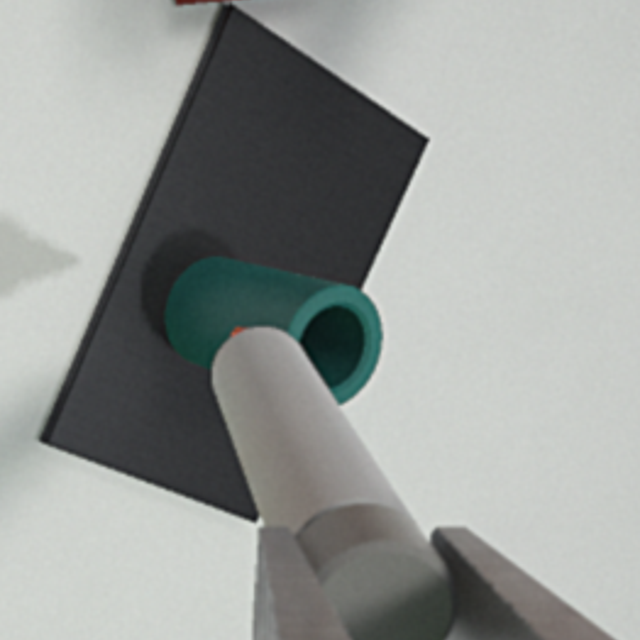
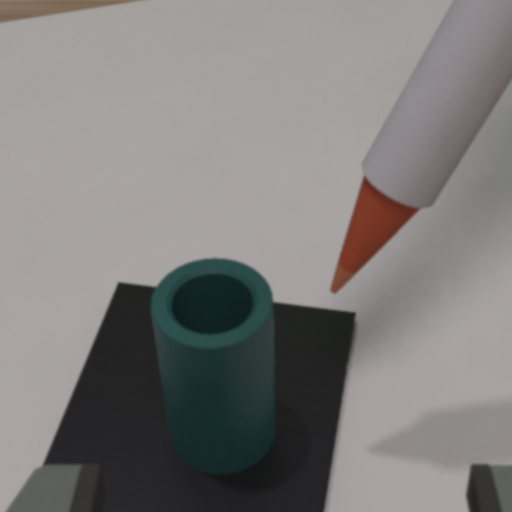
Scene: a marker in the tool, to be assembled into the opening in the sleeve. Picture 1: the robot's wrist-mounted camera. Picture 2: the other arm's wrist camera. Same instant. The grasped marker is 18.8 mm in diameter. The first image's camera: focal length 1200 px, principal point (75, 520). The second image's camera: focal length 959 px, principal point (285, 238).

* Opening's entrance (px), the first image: (334, 348)
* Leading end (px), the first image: (238, 331)
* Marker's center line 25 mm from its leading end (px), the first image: (253, 361)
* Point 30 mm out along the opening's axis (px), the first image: (421, 374)
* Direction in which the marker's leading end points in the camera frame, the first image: [0.00, -0.39, 0.92]
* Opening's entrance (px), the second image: (212, 300)
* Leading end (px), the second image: (333, 291)
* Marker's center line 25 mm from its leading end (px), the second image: (380, 211)
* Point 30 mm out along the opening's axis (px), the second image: (204, 208)
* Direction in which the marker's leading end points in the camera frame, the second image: [-0.41, 0.76, 0.49]
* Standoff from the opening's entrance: 2 mm
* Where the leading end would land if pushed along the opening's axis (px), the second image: (332, 295)
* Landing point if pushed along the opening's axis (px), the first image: (234, 330)

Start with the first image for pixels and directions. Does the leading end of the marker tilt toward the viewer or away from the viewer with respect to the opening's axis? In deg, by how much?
Away, 24.5°

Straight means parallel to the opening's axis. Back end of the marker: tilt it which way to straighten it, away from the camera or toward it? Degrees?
Away from the camera, 24.5°

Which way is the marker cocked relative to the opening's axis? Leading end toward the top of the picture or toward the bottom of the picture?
Up

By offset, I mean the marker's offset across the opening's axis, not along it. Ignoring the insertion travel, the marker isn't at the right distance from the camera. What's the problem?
It's too close to the camera.

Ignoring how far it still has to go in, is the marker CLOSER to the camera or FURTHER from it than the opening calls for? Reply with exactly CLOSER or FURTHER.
CLOSER

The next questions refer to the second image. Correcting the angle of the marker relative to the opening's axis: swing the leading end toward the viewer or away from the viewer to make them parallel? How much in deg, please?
Away, 10.4°

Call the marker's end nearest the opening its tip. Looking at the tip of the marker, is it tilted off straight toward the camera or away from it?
Toward

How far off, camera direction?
1 mm too far from the camera.

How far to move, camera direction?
1 mm toward the camera.
